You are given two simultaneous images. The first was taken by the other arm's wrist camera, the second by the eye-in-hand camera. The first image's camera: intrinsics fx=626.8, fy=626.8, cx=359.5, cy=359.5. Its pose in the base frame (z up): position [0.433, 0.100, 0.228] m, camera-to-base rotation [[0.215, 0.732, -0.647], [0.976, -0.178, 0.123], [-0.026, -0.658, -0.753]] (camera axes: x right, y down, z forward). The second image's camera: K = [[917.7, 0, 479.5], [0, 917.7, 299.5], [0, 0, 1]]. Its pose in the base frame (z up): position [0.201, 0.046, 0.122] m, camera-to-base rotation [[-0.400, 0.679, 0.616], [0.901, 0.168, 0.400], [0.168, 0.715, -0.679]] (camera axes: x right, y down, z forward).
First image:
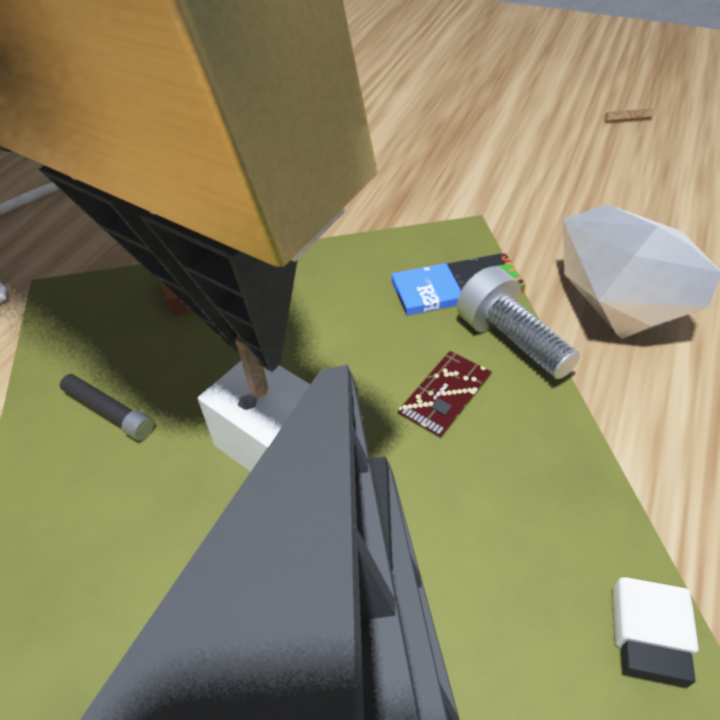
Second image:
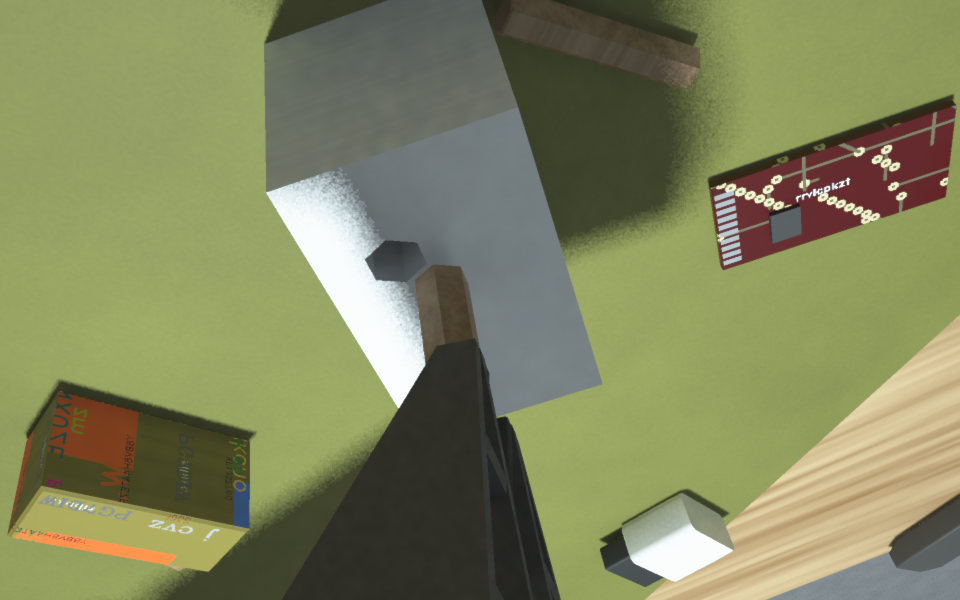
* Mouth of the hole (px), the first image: (247, 402)
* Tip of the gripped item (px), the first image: (259, 391)
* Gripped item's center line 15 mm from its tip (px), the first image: (253, 367)
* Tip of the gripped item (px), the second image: (441, 280)
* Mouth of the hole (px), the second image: (396, 261)
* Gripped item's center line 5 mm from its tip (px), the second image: (445, 308)
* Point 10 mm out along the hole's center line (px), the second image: (404, 316)
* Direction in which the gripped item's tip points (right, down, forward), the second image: [-0.14, -0.74, 0.66]
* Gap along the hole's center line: 4 mm
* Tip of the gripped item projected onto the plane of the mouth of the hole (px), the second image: (437, 261)
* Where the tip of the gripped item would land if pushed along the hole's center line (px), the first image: (261, 396)

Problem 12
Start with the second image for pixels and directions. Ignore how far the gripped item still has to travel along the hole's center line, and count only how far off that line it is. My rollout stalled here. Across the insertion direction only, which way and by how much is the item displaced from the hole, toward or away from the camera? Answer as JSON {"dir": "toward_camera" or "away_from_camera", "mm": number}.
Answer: {"dir": "away_from_camera", "mm": 1}

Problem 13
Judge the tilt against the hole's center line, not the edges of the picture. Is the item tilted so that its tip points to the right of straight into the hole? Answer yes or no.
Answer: yes

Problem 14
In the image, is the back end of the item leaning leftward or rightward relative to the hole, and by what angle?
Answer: Leftward, 2°

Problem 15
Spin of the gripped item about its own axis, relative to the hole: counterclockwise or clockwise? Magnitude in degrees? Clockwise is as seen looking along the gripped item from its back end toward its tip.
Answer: 0°

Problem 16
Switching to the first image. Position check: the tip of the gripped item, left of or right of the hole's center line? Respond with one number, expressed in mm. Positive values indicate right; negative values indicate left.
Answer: 6

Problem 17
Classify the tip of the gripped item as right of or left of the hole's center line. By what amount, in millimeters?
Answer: 6 mm right
